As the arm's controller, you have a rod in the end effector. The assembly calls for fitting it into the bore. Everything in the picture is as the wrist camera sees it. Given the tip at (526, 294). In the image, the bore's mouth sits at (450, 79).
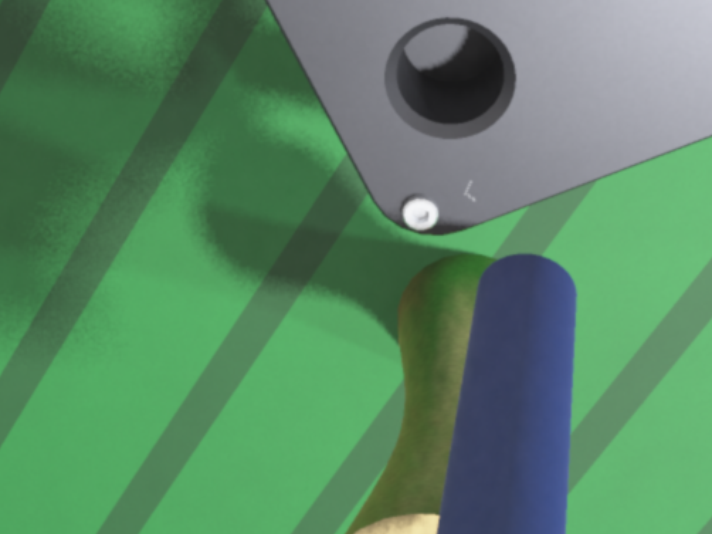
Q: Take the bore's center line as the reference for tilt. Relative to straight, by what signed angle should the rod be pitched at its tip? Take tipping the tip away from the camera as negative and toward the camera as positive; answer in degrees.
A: -4.1°

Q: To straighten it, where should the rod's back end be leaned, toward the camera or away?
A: It should be leaned toward the camera.

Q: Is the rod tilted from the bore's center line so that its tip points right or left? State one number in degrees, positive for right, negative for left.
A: +6.5

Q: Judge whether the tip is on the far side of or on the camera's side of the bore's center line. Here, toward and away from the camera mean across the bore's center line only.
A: far side
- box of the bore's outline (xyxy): [395, 28, 504, 129]
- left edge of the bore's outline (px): (395, 81)
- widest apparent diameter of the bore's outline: 109 px
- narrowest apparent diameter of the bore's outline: 100 px
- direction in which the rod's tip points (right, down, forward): [0.11, -0.51, 0.85]

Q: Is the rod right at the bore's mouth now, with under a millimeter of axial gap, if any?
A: no
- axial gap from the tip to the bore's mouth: 4.9 mm
